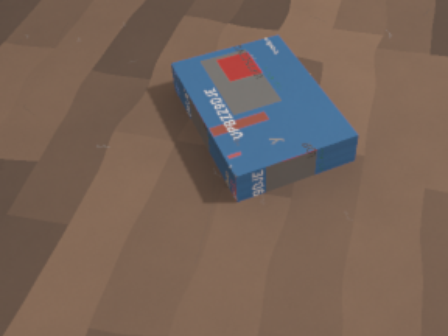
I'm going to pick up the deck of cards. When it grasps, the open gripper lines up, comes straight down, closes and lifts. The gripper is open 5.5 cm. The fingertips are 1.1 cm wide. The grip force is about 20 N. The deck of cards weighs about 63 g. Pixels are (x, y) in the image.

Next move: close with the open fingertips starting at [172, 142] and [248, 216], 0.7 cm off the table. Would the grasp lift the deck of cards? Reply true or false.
false
